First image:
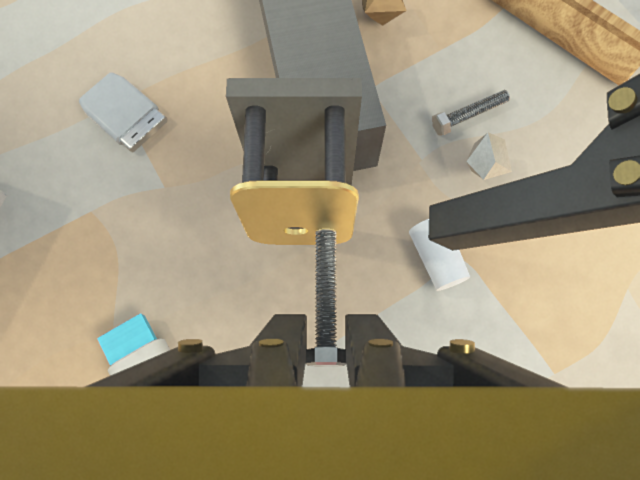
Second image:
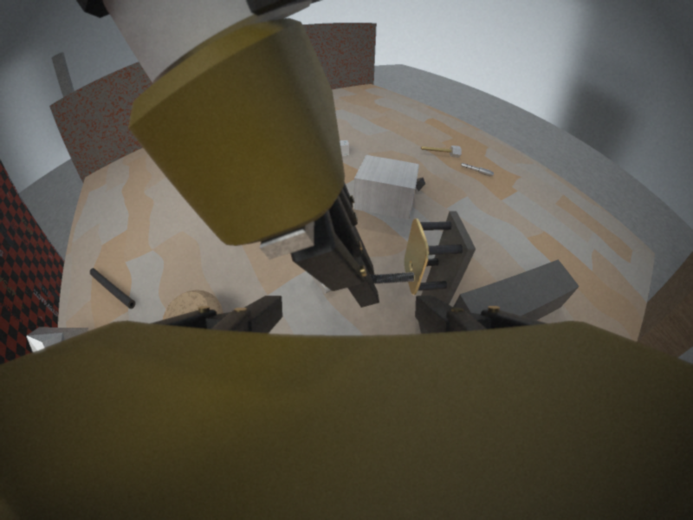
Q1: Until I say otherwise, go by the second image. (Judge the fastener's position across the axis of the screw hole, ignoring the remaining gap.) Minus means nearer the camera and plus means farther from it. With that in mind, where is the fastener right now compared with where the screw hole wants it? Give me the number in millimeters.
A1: -5.0 mm

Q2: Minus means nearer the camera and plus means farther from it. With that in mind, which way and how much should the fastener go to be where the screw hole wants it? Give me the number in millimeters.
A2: +5.0 mm

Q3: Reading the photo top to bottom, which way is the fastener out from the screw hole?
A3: Toward the bottom
